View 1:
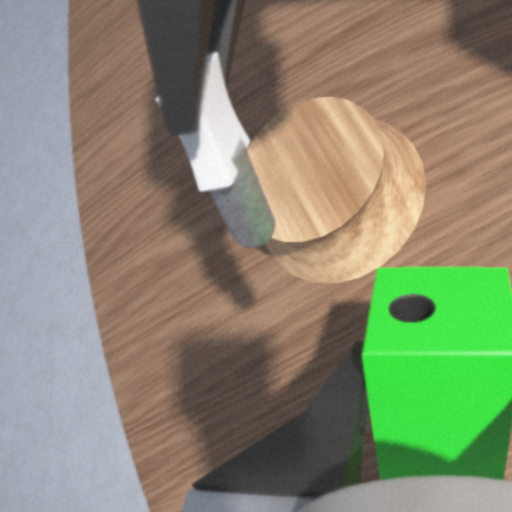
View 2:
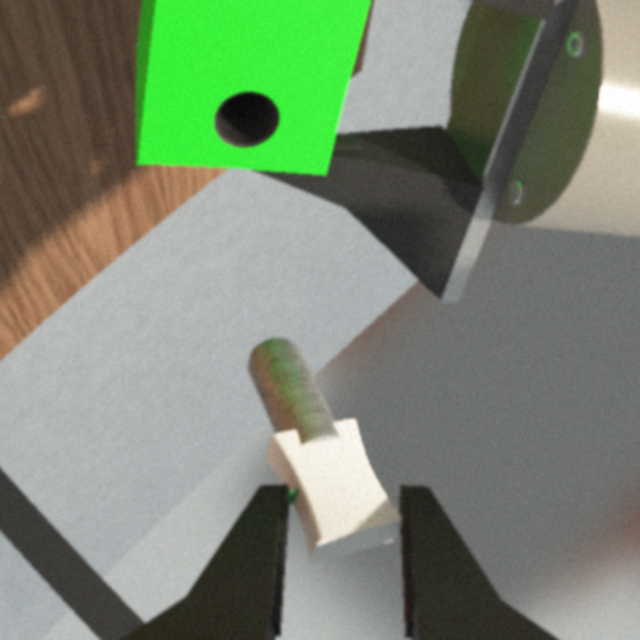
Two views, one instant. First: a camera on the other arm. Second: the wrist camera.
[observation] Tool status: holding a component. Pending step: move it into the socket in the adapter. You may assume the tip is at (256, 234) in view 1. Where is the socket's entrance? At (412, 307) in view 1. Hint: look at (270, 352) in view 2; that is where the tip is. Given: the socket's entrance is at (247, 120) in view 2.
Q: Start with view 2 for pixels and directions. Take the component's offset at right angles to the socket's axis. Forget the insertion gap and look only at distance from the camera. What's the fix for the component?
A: Move it toward the camera.
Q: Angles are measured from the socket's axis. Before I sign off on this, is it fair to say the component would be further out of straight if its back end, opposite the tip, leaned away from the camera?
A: Yes
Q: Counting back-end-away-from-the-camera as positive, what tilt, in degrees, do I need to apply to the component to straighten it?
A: -9 degrees
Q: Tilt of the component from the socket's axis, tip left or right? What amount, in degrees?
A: 11 deg left
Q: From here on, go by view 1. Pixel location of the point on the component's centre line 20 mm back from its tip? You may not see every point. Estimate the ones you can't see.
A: (224, 162)
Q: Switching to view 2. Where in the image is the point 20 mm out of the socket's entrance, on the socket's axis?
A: (259, 179)
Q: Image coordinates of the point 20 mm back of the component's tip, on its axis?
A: (311, 441)
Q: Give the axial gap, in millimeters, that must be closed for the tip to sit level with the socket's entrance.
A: 25.4 mm
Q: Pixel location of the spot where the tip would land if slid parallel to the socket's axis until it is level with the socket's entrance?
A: (254, 265)
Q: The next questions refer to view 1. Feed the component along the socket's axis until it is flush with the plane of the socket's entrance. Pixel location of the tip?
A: (277, 325)
